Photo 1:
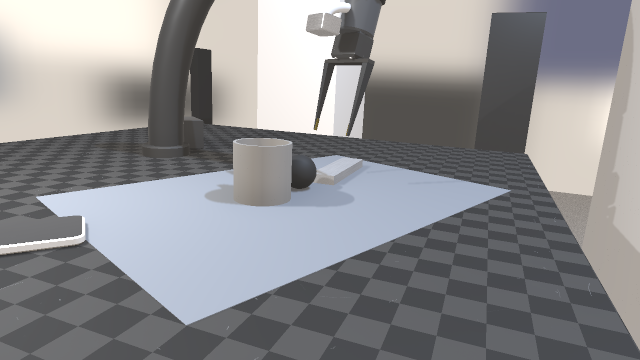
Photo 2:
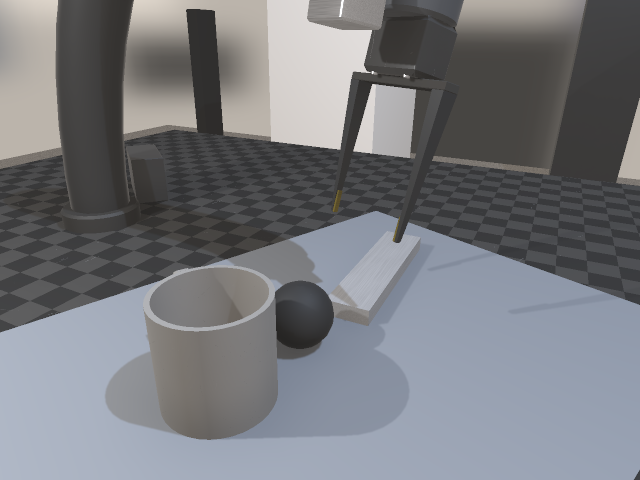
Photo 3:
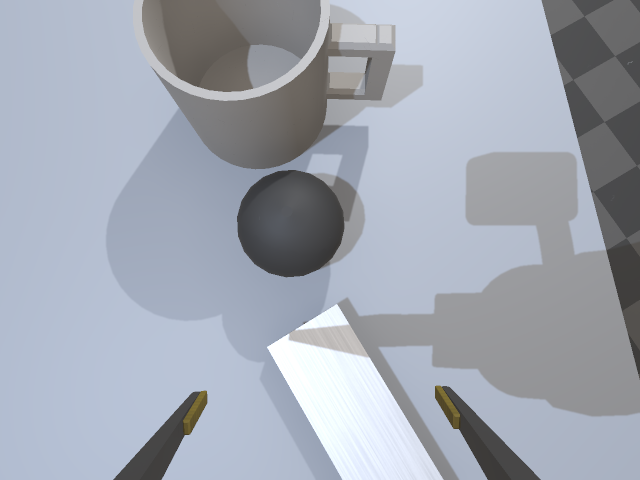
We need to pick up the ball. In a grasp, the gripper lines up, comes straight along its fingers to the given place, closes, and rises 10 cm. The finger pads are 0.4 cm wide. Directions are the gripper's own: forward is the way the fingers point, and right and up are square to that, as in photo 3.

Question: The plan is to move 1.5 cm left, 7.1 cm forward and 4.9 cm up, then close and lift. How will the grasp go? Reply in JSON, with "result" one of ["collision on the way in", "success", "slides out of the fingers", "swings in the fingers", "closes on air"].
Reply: {"result": "success"}

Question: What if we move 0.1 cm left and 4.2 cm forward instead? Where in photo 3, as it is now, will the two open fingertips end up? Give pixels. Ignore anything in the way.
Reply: (230, 350) and (403, 346)

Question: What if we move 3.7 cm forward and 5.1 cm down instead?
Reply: (235, 471) and (409, 468)

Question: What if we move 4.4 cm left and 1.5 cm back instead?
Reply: (41, 423) and (297, 418)

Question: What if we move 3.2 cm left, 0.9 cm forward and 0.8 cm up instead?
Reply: (119, 364) and (334, 359)

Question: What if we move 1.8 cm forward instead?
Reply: (220, 372) and (420, 368)
